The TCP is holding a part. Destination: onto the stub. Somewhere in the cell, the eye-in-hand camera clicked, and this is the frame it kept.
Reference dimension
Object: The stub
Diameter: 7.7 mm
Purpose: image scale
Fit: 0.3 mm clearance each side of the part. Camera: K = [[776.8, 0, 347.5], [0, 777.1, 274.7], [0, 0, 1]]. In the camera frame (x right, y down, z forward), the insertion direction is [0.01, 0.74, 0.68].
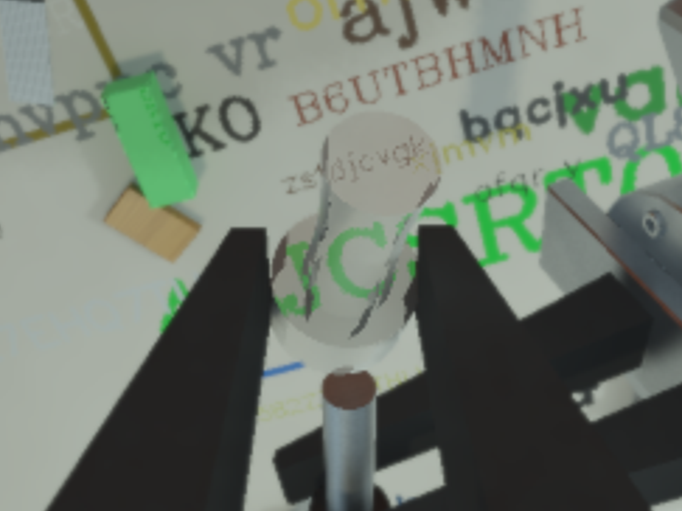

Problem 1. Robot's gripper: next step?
Swing the part's rear end 7° left and 24° away from the camera, pivoting on its leading end. Move the part 1.4 mm right and 0.8 mm towards the camera. Then slide it straight on.

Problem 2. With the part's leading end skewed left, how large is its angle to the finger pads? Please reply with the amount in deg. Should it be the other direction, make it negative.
+7

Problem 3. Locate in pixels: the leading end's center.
(336,308)

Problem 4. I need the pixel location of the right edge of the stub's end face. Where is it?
(376,387)

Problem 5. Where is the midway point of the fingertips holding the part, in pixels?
(342,268)

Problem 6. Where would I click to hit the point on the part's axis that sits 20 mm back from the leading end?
(358,237)

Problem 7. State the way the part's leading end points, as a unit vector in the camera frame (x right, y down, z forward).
[-0.12, 0.40, 0.91]

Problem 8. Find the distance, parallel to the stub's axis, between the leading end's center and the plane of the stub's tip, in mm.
14.5 mm

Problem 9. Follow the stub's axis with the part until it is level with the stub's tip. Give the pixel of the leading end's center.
(338,383)

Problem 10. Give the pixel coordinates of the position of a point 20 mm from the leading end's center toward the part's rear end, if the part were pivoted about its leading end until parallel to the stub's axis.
(333,177)
